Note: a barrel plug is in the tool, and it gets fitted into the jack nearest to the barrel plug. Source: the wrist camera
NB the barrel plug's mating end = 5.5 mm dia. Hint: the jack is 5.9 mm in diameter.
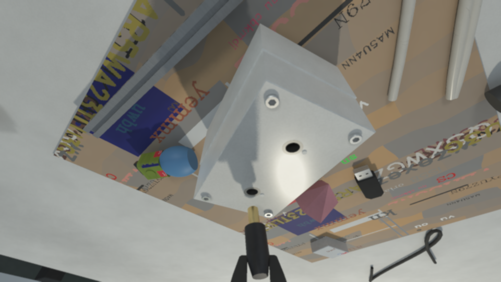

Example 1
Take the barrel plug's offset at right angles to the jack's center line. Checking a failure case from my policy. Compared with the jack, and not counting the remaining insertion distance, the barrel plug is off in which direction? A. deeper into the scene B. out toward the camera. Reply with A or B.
A

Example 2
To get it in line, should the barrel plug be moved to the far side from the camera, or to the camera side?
To the camera side, 8.8 mm.

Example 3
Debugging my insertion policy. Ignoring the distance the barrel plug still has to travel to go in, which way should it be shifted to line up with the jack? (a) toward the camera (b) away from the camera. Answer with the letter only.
a

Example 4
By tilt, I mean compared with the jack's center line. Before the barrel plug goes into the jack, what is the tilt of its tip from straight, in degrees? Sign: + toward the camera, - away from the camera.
-4°

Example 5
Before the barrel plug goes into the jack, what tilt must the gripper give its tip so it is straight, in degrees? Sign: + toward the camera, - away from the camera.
+4°

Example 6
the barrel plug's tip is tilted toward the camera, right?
no

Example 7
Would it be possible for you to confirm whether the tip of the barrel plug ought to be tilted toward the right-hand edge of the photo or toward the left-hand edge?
It ought to be tilted toward the right-hand edge.

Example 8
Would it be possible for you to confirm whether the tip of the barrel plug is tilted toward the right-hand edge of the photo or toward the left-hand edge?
It is tilted toward the left-hand edge.
